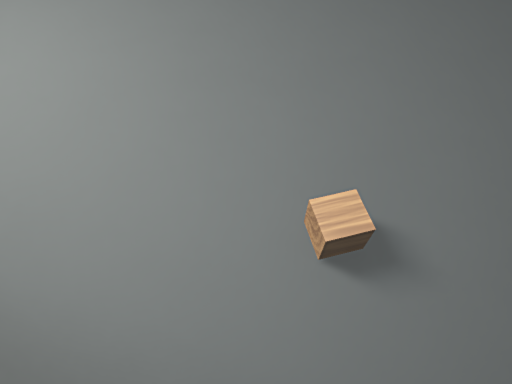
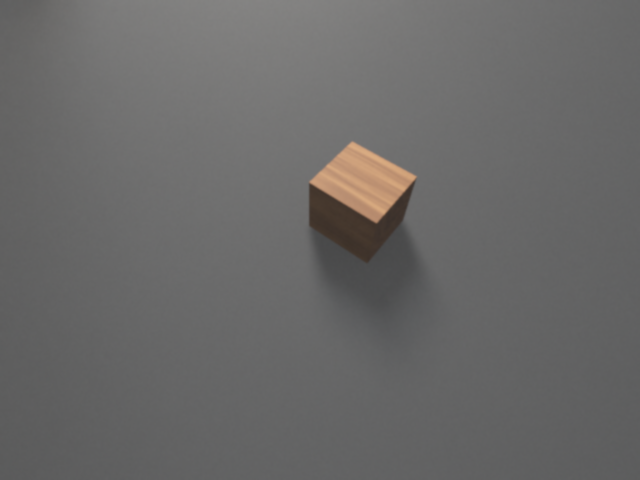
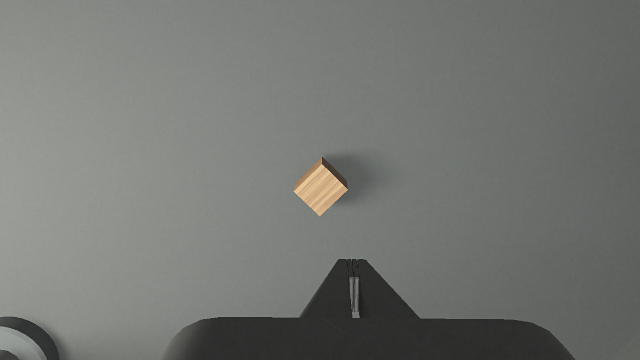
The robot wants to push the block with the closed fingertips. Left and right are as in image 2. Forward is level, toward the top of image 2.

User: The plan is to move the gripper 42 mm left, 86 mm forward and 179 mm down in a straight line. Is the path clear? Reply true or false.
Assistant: true
